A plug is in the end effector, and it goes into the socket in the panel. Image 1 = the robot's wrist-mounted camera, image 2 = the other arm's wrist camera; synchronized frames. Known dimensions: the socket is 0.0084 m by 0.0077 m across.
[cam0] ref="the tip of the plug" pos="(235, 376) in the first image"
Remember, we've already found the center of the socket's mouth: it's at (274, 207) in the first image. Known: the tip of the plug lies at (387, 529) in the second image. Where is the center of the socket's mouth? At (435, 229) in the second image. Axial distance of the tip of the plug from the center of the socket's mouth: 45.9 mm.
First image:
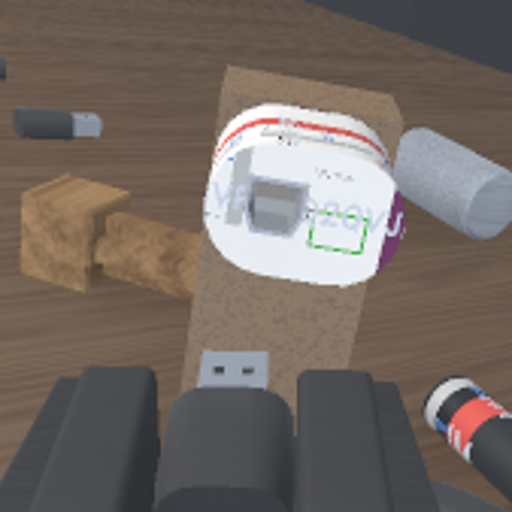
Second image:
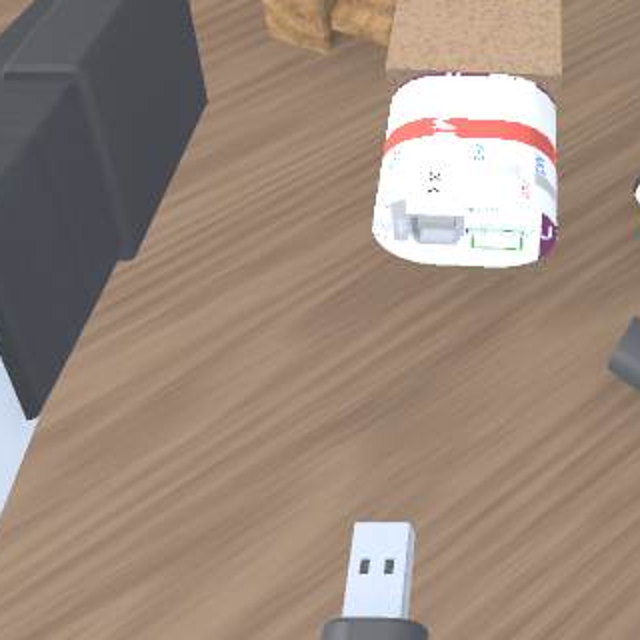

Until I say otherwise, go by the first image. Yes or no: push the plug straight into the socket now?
No. Twist the plug 9 degrees clockwise, as seen from its back end. Move the plug 4.1 mm right and 7.4 mm closer to the camera. Then slide it straight in.
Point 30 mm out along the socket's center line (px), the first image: (273, 276)
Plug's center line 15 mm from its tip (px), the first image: (230, 437)
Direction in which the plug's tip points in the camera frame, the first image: [0.01, -0.53, 0.85]
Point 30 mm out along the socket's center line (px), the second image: (418, 399)
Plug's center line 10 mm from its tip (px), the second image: (378, 609)
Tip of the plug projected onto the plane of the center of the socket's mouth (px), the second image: (418, 252)
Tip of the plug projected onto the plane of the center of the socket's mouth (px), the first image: (246, 250)
